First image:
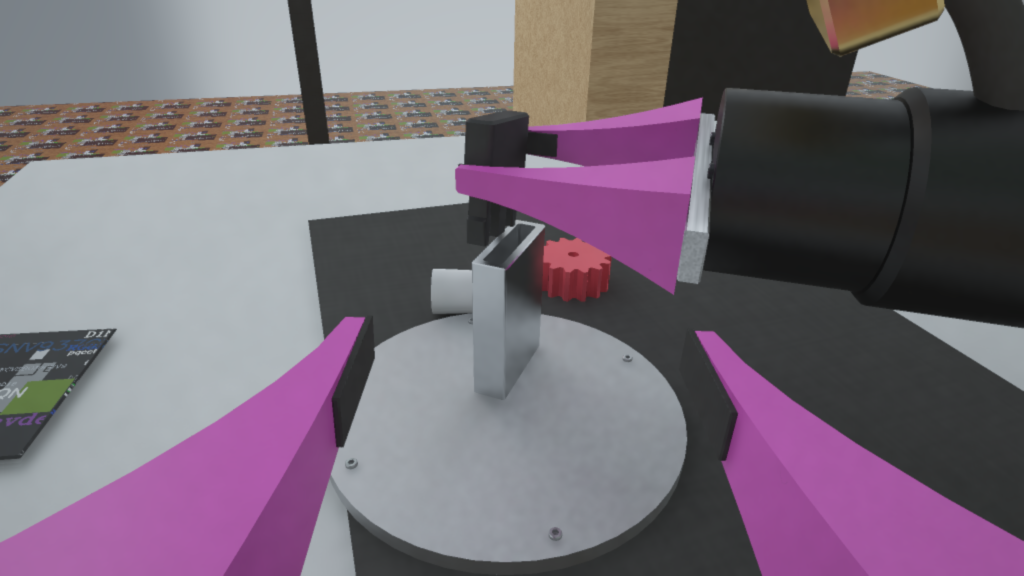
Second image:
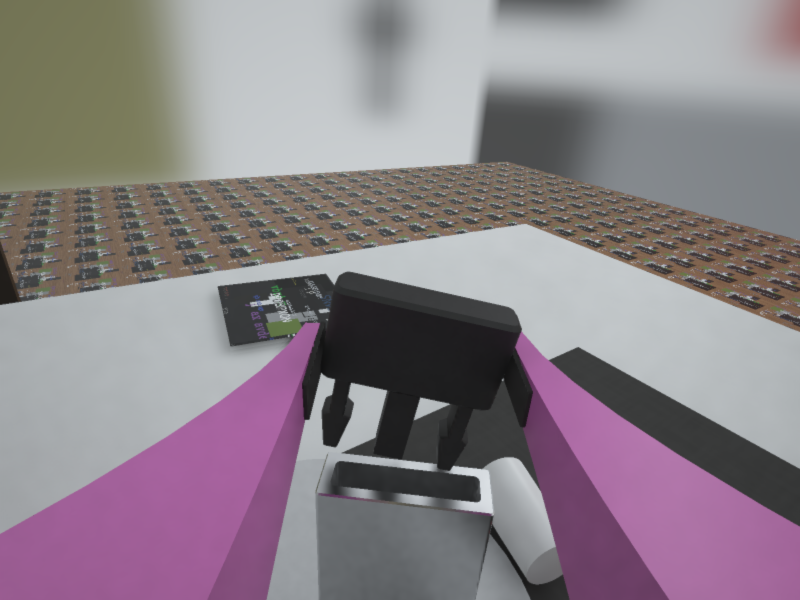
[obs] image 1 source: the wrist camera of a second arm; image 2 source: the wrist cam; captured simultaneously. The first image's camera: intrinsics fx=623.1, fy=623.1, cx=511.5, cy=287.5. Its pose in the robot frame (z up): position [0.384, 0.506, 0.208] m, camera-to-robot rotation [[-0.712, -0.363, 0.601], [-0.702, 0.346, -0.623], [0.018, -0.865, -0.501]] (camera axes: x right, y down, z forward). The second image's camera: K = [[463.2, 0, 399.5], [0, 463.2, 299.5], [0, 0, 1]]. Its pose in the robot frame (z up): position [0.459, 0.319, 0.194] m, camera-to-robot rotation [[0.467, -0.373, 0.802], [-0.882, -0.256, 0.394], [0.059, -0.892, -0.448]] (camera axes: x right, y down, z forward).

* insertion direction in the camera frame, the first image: [-0.02, 0.87, 0.50]

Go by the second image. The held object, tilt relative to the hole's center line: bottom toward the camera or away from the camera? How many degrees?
0 degrees

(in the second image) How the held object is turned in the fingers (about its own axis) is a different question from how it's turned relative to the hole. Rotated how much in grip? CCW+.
-4°

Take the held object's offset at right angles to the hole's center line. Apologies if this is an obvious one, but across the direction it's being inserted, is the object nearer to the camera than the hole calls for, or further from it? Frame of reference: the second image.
further
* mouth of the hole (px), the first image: (510, 242)
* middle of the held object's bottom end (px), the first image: (492, 233)
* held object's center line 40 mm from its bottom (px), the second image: (425, 311)
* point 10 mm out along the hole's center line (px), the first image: (511, 218)
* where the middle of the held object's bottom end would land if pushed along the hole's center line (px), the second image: (387, 461)
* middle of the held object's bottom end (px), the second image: (388, 447)
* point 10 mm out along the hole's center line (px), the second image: (408, 450)
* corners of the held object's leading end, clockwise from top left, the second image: (328, 424), (449, 449), (451, 471), (322, 444)
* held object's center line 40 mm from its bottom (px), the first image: (499, 125)

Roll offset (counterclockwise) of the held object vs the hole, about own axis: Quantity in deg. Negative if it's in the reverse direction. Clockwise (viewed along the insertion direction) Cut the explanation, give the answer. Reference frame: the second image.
2

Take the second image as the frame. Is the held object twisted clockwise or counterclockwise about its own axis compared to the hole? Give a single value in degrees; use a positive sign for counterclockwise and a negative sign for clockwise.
2

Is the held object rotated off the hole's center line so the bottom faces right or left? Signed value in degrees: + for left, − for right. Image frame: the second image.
9
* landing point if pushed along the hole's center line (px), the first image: (492, 245)
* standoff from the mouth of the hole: 4.9 mm
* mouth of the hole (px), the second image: (406, 480)
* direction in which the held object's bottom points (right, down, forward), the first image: [-0.07, 0.93, 0.37]

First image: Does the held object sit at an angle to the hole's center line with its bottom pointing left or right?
left

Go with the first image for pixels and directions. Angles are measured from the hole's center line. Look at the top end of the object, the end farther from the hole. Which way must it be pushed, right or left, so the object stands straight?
Left
